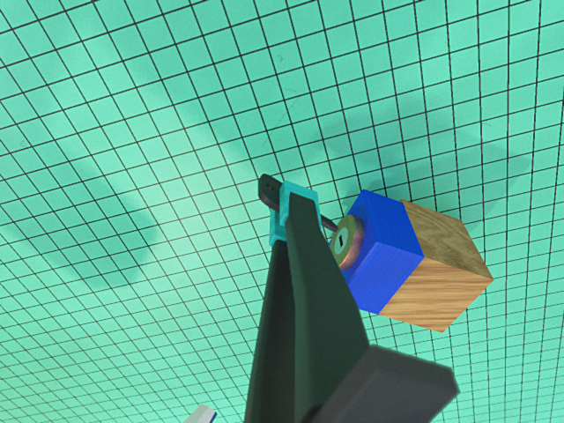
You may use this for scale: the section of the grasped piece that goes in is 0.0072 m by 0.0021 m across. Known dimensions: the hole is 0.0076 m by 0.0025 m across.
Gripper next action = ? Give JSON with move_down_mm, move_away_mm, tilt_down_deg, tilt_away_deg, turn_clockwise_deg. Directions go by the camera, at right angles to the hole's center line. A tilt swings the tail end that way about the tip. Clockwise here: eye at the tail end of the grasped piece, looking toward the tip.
{"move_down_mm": 4.3, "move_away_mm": 6.4, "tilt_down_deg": 11, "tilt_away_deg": 7, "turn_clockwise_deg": 3}

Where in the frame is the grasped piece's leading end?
[336, 229]

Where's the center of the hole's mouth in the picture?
[341, 240]

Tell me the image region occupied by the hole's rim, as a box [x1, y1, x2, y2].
[338, 233, 343, 248]

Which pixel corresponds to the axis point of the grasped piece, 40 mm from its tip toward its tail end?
[263, 187]

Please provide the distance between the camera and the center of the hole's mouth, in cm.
21.5 cm

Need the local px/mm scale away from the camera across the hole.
0.8

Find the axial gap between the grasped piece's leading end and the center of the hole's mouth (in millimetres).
6.4 mm

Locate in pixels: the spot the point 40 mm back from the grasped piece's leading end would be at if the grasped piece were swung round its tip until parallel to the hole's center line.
[254, 202]
